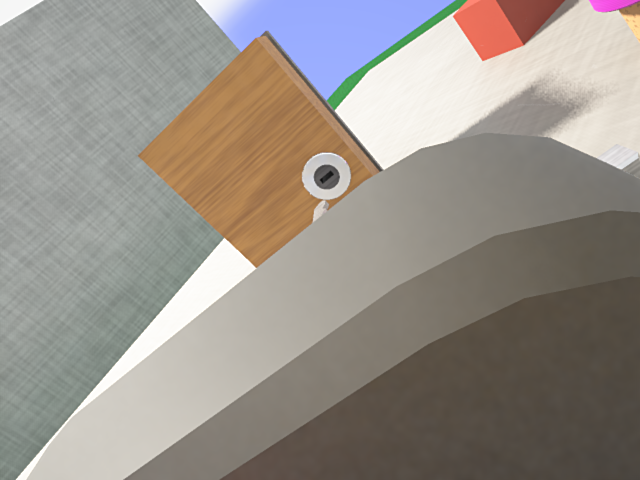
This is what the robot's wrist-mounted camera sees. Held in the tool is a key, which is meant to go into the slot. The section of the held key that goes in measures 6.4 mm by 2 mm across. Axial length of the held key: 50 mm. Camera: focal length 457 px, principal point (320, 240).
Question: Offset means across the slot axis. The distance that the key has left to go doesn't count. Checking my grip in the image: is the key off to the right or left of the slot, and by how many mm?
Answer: Left, 2.2 mm
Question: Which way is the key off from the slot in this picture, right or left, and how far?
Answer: Left, 2.2 mm
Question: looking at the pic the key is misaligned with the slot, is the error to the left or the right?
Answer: to the left
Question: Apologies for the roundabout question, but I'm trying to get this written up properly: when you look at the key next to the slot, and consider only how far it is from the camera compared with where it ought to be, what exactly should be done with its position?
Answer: Move it farther from the camera
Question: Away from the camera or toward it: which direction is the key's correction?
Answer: Away from the camera.
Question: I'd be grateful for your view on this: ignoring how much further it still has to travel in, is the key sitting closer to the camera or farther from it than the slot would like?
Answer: closer
